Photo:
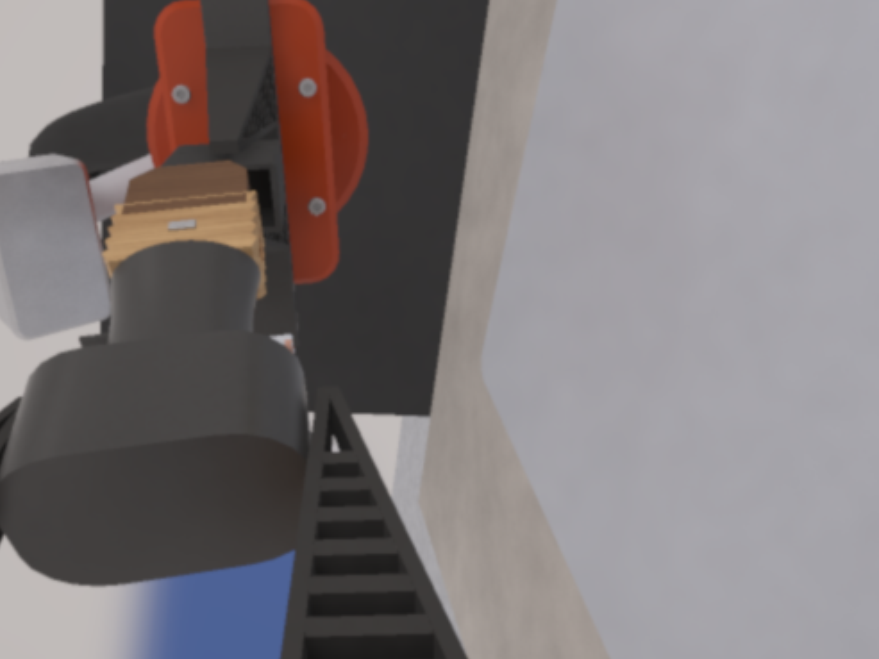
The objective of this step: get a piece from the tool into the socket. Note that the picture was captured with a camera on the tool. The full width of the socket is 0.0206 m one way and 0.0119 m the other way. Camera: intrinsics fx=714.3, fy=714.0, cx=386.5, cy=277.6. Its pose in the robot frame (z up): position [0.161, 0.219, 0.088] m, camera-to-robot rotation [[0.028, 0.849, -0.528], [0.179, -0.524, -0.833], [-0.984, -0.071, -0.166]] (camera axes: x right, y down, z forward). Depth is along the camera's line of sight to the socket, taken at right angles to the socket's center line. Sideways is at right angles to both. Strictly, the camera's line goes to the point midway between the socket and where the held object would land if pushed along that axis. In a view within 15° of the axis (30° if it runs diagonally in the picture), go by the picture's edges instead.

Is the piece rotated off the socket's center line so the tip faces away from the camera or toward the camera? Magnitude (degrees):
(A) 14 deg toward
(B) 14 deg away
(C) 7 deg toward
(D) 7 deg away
A
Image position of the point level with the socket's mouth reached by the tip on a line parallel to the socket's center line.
(199, 176)
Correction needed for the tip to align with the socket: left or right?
Right
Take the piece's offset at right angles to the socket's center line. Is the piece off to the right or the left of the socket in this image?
The left
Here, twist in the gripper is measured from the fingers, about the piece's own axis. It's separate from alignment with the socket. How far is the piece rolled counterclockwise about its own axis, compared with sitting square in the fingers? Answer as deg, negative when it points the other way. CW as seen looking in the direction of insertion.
-1
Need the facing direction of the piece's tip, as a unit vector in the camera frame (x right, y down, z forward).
[-0.16, -0.63, 0.76]
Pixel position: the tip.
(196, 182)
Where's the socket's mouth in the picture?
(220, 201)
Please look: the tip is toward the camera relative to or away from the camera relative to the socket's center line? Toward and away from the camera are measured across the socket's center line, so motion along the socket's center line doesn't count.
Toward
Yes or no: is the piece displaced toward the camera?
Yes
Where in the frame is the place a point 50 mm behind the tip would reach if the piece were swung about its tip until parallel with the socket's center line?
(139, 274)
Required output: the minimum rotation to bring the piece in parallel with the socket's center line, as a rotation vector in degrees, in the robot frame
[3, -5, 18]
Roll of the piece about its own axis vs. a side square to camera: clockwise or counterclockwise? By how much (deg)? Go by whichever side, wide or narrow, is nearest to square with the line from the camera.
Counterclockwise, 15 deg
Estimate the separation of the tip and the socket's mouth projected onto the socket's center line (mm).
4.8 mm
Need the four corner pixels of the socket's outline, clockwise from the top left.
(162, 175), (269, 168), (275, 226), (171, 233)
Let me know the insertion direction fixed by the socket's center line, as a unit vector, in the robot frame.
[-0.79, -0.61, -0.02]
